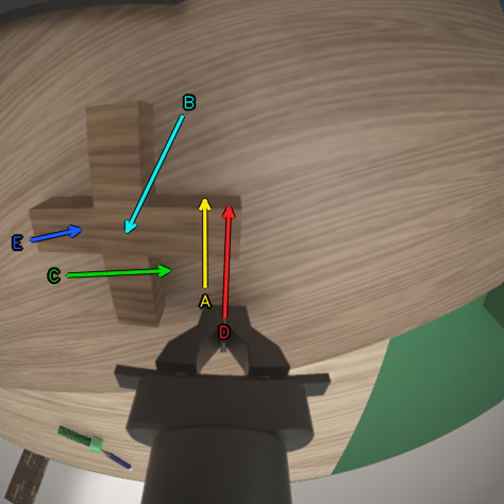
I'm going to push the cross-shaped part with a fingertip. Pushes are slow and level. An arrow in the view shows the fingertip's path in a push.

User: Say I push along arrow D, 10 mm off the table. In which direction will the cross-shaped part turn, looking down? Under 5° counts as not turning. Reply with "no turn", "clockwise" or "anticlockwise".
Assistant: anticlockwise

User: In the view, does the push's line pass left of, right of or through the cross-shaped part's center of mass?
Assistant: Right of it

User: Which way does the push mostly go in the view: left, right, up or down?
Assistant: up
